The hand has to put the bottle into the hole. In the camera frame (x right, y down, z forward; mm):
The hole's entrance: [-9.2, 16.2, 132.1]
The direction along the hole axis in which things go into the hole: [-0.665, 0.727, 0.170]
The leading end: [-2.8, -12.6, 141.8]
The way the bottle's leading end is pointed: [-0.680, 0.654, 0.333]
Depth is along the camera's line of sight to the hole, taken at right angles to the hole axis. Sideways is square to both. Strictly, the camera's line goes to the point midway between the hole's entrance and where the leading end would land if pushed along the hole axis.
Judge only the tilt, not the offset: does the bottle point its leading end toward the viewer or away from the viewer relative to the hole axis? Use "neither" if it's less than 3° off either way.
Away

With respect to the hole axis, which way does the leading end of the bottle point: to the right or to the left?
Left

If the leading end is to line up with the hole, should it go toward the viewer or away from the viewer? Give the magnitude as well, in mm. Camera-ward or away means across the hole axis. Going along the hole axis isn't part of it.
14 mm toward

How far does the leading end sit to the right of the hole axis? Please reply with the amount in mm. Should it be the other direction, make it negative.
-14
